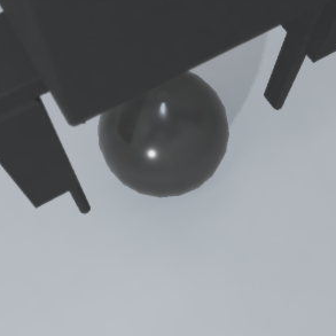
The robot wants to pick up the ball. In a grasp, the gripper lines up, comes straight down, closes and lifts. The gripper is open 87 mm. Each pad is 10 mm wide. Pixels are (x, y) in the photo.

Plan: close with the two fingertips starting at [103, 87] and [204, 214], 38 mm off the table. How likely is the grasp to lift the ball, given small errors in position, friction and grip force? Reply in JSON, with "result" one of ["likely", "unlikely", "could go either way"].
{"result": "likely"}
